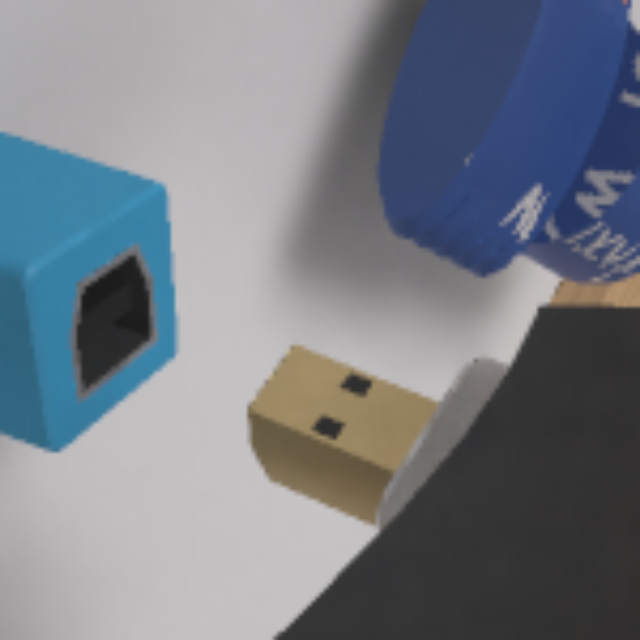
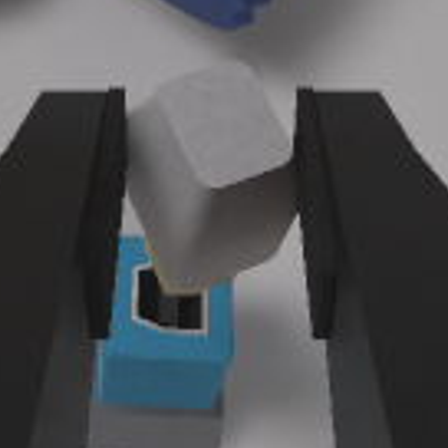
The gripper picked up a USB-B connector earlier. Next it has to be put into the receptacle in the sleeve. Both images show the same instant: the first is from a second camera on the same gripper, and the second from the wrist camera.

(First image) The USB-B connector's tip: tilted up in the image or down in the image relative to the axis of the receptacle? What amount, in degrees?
3.5° up
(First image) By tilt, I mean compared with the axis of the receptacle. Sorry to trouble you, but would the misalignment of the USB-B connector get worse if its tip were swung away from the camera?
Yes
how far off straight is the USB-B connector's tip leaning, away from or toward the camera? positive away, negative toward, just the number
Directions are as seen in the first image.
+5.4°
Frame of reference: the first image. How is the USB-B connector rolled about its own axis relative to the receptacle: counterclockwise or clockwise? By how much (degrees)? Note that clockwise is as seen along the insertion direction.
25.4° counterclockwise
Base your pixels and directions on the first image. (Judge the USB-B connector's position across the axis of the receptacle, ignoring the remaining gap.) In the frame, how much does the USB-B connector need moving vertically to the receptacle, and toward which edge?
1.9 mm, toward the top edge
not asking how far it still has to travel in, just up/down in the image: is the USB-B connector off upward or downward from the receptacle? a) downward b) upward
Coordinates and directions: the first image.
a
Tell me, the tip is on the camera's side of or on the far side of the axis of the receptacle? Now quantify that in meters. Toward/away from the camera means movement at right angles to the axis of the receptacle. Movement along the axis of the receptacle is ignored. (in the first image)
0.0020 m to the camera's side
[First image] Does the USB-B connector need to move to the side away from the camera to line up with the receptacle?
Yes
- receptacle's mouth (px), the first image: (113, 318)
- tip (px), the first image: (283, 405)
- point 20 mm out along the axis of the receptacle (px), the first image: (371, 406)
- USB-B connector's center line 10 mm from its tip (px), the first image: (411, 459)
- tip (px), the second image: (186, 258)
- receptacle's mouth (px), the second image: (170, 295)
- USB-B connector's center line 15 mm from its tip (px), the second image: (203, 197)
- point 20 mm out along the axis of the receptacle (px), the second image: (190, 209)
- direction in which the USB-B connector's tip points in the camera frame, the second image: [-0.12, 0.44, 0.89]
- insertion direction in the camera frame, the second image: [-0.14, 0.53, 0.83]
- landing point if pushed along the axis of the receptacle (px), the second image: (171, 317)
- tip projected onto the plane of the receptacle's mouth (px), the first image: (89, 339)
